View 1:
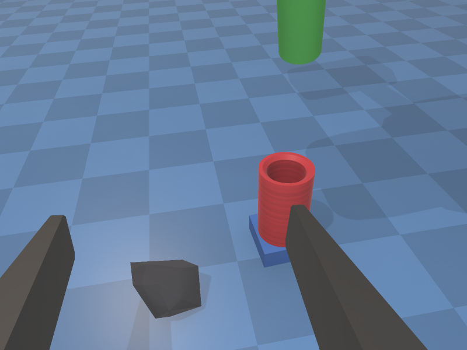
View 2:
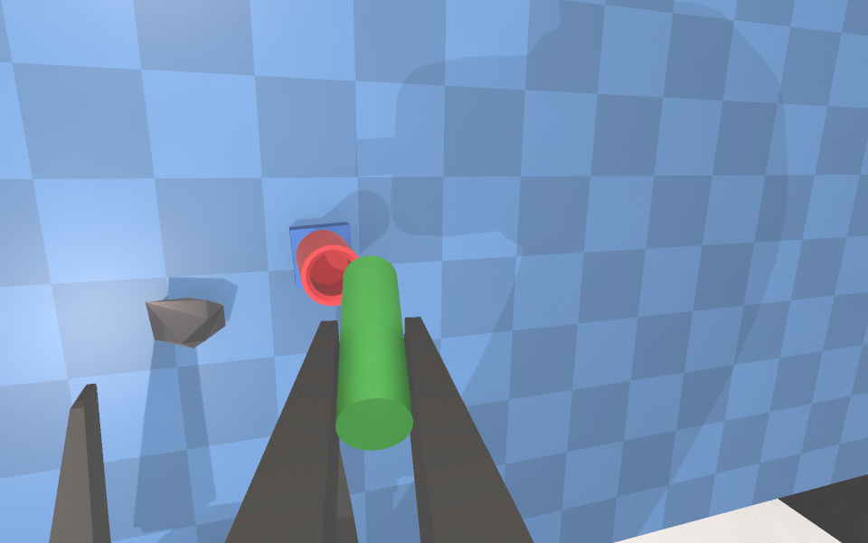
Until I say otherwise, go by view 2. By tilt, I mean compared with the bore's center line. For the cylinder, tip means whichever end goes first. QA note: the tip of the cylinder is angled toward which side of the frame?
Right
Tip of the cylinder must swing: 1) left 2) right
1
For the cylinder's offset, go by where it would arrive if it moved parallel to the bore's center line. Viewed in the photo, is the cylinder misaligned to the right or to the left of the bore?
Right
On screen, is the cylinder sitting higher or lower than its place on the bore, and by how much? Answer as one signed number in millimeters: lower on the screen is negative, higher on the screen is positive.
+9.7 mm
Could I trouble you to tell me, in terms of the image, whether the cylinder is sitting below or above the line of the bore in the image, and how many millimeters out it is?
Above, 9.7 mm
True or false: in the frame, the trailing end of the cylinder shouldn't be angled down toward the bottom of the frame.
True
